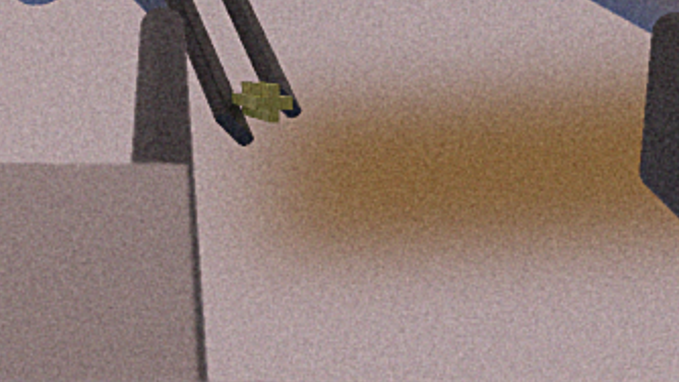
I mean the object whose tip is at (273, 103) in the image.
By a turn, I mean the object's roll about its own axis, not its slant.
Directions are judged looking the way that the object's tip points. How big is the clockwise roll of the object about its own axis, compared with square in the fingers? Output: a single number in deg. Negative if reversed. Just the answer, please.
-31
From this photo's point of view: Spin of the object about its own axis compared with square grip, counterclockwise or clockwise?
clockwise
